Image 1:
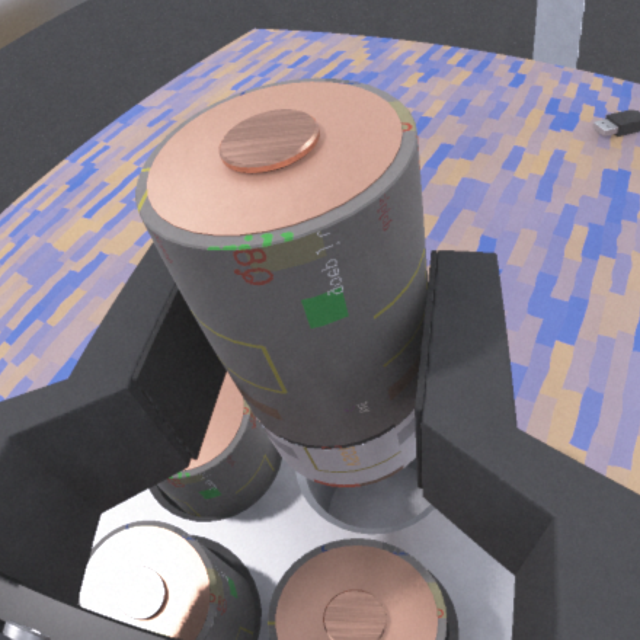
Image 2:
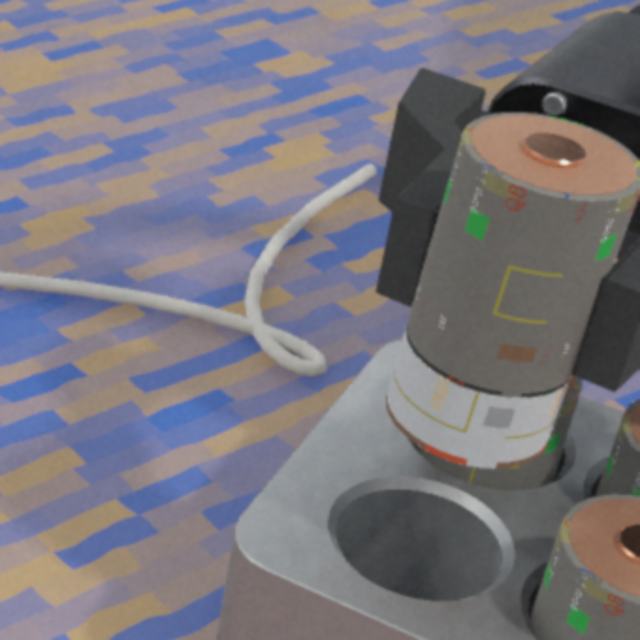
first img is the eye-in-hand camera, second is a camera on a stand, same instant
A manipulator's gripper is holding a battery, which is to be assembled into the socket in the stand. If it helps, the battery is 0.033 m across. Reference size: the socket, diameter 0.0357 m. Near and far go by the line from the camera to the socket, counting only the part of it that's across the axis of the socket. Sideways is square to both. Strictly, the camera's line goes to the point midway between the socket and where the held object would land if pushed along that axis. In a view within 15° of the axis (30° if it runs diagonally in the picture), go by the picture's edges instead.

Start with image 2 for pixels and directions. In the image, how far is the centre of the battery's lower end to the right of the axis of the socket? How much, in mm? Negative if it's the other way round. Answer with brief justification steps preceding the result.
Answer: Tip at [465, 418], socket at [420, 536]
Gap along the axis ≈ 30.6 mm
Pushed straight in, it lands at [435, 530]
Its miss has a component of 13.1 px to the right
Scale that way ≈ 4.82 px/mm
Offset = 13.1 / 4.82 = 2.7 mm
Answer: 2.7
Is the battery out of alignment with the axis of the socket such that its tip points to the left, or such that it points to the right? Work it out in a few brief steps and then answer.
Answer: Tip at [465, 418]
50 mm back along its center line: [536, 205]
If it were straight, that would be at [522, 205]
The difference has a component of 13.3 px to the right
At about 5.59 px/mm, that's 13.3 / 5.59 = 2.4 mm
Its top leans asin(2.4 / 50) = 3° that way, so its tip points to the left
Answer: Left
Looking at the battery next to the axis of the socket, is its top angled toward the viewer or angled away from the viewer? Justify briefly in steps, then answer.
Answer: Tip at [465, 418]
50 mm back along its center line: [536, 205]
If it were straight, that would be at [522, 205]
The difference has a component of 3.5 px away from the viewer
At about 2.56 px/mm, that's 3.5 / 2.56 = 1.4 mm
Its top leans asin(1.4 / 50) = 2° that way, so its tip points toward the viewer
Answer: Away
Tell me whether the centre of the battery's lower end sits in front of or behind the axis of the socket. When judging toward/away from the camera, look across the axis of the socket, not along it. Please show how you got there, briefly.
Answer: Image 2: tip at [465, 418], socket at [420, 536]
Image 1: tip at [351, 409], socket at [374, 458]
Let g be the gap along the axis, d the offset away from image 2's camera, and s the offset to the right in image 2
s ≈ 2.7 mm
In image 2 it looks 25.6 mm out along the axis: 0.77 g + 0.64 d = 25.6
In image 1 it looks 10.3 mm out along the axis: 0.43 g - 0.9 d = 10.3
Solving: g = 30.6 mm, d = 3.2 mm
Answer: Behind
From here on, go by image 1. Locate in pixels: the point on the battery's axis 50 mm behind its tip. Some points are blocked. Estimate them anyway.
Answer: [290, 216]
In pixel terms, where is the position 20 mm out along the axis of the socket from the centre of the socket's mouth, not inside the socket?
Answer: [367, 419]
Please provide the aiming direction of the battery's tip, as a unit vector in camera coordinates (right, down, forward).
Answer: [0.08, 0.65, 0.75]
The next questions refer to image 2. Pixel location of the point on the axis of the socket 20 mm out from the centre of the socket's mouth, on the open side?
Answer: [439, 464]
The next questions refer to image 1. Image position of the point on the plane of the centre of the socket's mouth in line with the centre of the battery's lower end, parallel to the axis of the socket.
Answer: [365, 472]
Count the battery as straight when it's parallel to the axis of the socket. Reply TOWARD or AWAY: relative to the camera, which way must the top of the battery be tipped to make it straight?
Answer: AWAY
